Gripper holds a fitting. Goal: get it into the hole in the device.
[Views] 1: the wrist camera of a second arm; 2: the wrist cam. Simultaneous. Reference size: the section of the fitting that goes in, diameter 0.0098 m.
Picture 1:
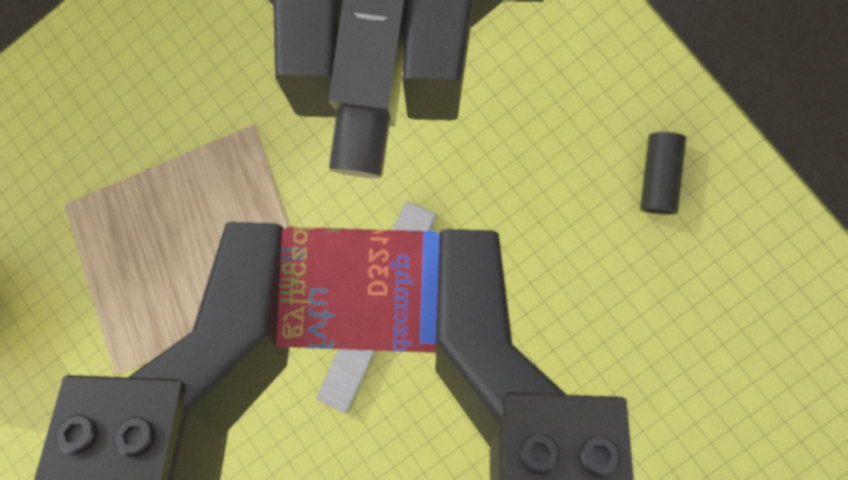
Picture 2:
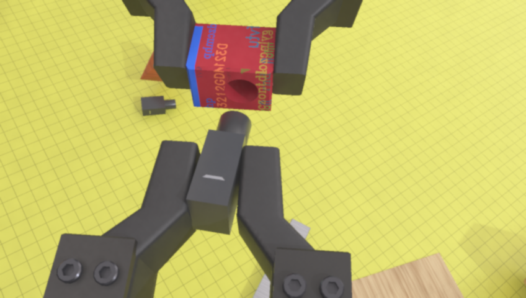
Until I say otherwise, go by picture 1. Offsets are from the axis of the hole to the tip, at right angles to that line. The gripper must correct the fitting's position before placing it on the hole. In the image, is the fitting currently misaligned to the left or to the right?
To the right
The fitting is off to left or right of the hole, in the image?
Right
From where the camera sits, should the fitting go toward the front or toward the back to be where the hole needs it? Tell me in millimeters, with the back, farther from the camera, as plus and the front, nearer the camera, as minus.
-1 mm
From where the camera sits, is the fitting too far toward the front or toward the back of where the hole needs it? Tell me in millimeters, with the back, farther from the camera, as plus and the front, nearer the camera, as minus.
+1 mm
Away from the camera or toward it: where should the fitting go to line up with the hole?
Toward it
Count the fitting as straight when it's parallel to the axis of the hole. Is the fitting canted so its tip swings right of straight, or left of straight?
Left
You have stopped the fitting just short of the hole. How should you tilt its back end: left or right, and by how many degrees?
Left, 6°
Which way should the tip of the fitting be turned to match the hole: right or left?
Right
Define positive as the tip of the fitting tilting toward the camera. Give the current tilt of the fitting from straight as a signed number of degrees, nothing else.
-4
